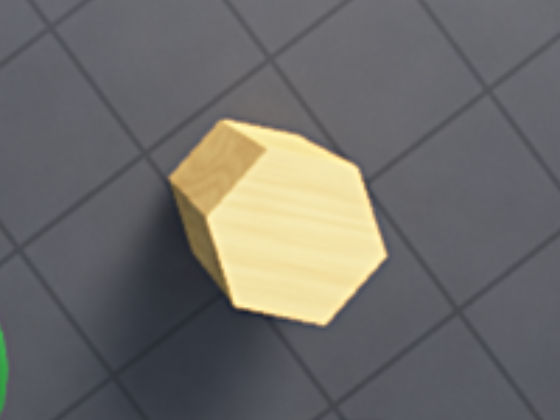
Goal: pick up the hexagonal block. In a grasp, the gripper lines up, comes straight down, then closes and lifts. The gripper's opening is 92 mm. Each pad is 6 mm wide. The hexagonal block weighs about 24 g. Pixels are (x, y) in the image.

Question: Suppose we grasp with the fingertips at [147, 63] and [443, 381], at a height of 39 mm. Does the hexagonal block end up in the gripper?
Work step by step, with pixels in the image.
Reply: Way in: clear.
The fingers overlap it by 4 mm from their tips.
Width at the pads: 33 mm
Once gripped, the pads press on it about 5° from head-on.
Weight: about 24 g
Center of mass: [268, 213], 2 mm horizontally from the middle of where it's gripped
The pads can hold that.
Answer: Yes
